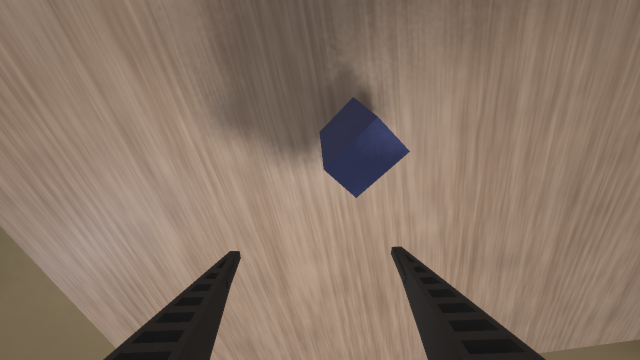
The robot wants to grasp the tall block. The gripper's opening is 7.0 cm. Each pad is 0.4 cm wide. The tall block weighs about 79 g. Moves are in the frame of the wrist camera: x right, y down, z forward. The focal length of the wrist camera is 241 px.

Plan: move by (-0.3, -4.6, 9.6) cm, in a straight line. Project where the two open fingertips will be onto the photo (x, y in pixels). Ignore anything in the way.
(273, 166) and (354, 164)

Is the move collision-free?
No.

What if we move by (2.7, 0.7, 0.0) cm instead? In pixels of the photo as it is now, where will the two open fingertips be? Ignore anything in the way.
(298, 268) and (447, 264)

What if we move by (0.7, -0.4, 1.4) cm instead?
(262, 239) and (396, 235)

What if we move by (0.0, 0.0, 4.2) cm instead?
(262, 233) and (371, 231)

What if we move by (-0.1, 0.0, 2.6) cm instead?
(253, 240) and (375, 237)
